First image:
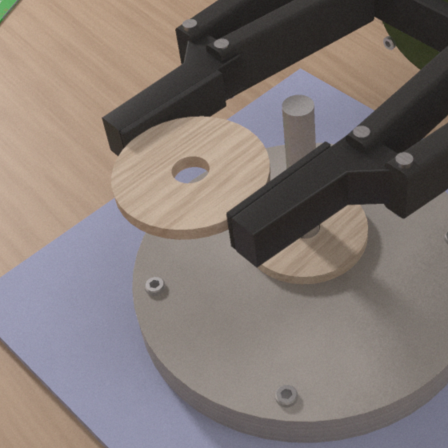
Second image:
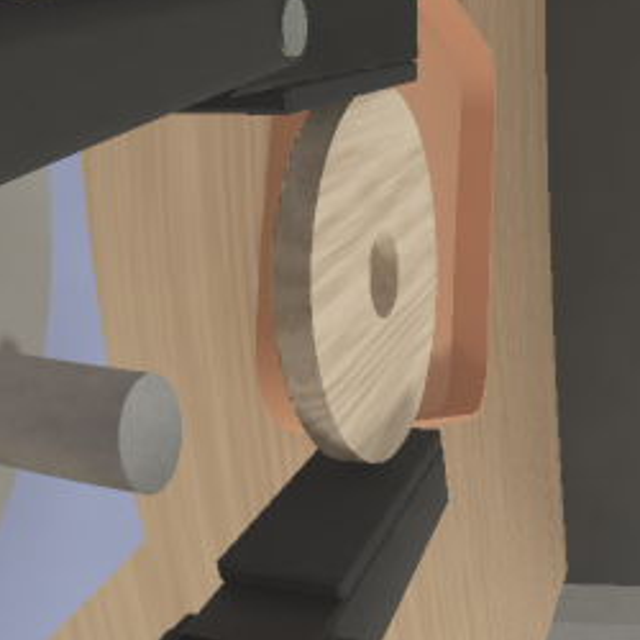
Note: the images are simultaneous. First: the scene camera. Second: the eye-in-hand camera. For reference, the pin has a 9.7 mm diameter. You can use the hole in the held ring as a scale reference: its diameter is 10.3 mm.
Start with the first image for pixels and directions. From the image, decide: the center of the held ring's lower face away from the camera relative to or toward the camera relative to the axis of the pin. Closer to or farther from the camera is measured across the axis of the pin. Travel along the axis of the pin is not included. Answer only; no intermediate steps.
Toward
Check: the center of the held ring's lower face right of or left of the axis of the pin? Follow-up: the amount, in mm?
Left, 32.3 mm
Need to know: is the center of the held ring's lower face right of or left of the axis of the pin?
Left
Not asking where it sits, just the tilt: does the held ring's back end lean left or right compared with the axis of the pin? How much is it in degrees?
0 degrees
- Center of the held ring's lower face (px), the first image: (192, 180)
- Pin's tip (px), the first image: (298, 105)
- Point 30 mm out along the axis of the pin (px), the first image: (293, 22)
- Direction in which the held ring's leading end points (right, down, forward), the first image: [0.05, 0.70, 0.71]
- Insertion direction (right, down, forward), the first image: [0.05, 0.70, 0.71]
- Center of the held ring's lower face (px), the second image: (349, 271)
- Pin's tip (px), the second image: (152, 434)
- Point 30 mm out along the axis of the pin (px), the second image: (527, 470)
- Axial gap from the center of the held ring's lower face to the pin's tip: 1.5 mm
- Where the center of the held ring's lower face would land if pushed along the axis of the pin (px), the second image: (337, 271)
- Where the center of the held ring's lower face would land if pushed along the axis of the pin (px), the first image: (193, 184)
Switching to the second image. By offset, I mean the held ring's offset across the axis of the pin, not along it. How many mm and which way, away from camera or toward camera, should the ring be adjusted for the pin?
39.2 mm toward the camera.
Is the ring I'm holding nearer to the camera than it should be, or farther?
It's farther than it should be.
